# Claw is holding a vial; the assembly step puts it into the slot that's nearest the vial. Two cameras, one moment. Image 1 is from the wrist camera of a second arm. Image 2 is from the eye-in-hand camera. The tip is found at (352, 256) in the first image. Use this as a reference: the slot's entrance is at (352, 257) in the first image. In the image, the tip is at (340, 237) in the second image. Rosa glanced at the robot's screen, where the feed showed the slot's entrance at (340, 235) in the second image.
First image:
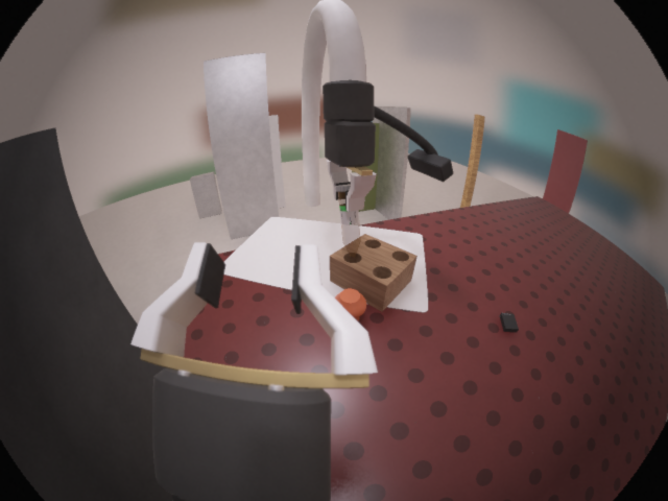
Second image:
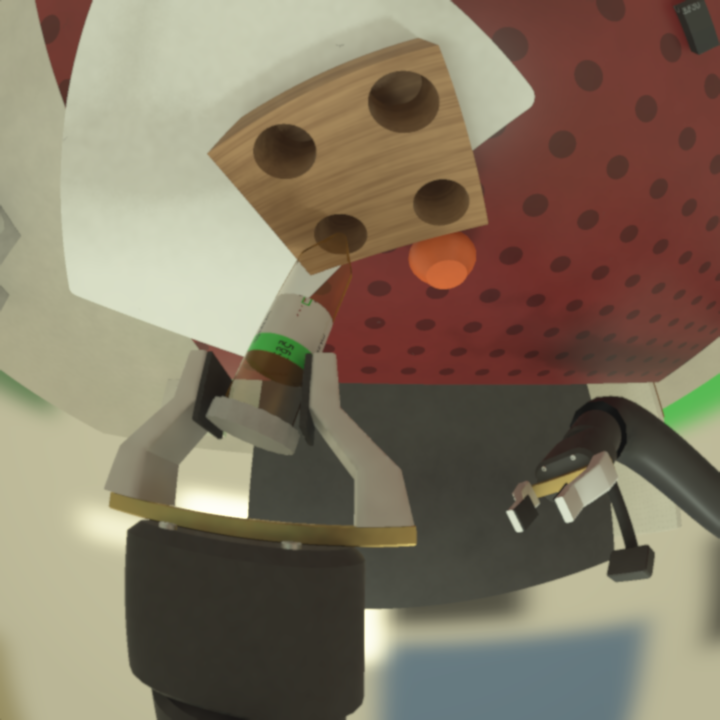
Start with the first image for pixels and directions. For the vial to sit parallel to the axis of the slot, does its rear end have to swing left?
No
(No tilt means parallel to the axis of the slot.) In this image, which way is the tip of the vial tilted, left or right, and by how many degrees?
Right, 6 degrees
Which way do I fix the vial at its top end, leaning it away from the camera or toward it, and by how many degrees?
Toward the camera, 14°
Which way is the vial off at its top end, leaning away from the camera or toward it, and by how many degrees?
Away from the camera, 14°
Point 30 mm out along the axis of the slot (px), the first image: (353, 239)
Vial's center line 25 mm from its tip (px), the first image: (351, 239)
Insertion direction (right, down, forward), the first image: [0.02, 0.83, 0.55]
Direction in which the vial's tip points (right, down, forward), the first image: [0.10, 0.94, 0.33]
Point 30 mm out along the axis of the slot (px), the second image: (337, 278)
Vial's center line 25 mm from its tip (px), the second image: (322, 271)
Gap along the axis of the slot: 1.9 mm
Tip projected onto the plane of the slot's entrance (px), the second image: (340, 235)
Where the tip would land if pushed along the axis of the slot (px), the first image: (352, 257)
